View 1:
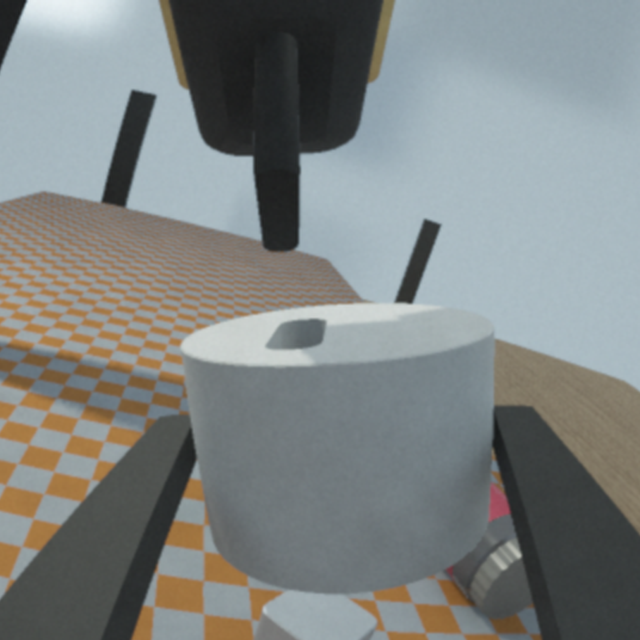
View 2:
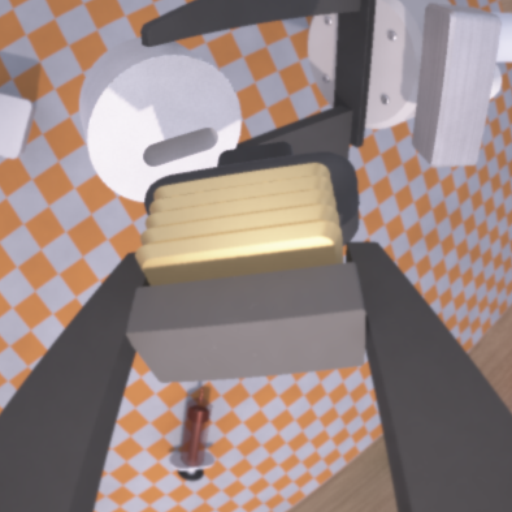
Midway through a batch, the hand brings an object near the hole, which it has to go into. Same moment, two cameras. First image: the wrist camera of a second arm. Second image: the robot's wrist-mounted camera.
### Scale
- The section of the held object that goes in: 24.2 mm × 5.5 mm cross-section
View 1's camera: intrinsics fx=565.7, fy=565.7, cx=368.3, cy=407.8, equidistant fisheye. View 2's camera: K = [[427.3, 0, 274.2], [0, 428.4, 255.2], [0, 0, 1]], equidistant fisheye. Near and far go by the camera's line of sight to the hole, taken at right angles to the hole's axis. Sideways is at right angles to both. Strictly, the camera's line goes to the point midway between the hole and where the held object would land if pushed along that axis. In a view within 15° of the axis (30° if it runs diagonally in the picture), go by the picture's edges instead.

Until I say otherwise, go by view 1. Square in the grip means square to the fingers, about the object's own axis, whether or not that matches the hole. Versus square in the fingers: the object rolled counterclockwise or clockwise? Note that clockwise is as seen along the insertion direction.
counterclockwise

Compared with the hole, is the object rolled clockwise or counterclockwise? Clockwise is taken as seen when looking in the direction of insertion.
counterclockwise

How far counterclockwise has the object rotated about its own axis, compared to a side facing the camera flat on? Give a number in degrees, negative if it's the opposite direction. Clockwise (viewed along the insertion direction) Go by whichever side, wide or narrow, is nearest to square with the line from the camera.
-0.9

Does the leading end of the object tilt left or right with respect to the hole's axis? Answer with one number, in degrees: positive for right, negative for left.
-1.6

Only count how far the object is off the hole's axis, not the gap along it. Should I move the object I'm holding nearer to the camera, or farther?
I should move it farther.

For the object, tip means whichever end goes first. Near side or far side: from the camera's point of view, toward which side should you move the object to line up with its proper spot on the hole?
Far side

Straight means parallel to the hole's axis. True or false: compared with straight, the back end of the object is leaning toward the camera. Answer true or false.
false

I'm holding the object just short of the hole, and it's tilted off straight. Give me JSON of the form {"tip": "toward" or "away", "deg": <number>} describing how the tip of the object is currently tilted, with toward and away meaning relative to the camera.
{"tip": "toward", "deg": 26.5}
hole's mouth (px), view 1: (298, 332)
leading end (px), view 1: (279, 216)
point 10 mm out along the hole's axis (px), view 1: (294, 273)
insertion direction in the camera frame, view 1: [0.05, 0.95, 0.32]
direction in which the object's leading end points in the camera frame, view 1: [0.08, 0.99, -0.14]
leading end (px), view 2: (255, 152)
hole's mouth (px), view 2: (181, 146)
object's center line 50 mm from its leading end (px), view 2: (251, 265)
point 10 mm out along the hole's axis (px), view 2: (189, 159)
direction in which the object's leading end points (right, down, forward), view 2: [-0.02, -0.70, 0.71]
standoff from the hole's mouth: 19.1 mm
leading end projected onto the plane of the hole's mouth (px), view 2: (232, 130)
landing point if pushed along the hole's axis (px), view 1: (289, 359)

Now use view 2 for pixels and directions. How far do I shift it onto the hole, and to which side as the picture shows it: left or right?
17.3 mm to the left

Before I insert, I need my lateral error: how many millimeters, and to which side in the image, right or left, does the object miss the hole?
17.3 mm, right
